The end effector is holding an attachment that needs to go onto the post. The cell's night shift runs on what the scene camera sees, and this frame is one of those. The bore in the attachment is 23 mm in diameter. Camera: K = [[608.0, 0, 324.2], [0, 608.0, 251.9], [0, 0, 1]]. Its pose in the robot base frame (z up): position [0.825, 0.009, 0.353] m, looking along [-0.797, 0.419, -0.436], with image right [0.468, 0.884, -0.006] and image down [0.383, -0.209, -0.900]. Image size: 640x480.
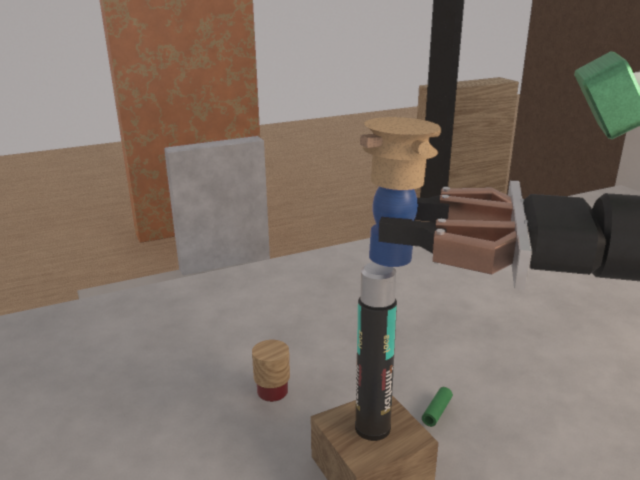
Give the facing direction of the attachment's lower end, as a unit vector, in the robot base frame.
[0.00, -0.05, -1.00]

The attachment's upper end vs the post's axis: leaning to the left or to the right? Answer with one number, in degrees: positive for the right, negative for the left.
2

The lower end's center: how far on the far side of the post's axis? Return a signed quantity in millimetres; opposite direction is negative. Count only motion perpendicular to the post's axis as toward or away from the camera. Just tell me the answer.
-0.3

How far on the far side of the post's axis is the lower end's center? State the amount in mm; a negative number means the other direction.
-0.3

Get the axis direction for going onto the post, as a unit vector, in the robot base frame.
[0.00, 0.00, -1.00]

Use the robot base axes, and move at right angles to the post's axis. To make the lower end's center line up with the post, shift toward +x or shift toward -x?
-x

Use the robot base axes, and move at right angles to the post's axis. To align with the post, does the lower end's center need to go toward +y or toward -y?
-y
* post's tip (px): x=378, y=268
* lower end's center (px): x=390, y=257
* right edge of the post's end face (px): x=393, y=268
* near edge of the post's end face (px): x=378, y=275
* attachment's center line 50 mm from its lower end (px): x=396, y=182
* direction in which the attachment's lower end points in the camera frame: [-0.04, 0.91, 0.42]
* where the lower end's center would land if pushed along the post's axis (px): x=389, y=268
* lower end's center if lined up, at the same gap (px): x=379, y=257
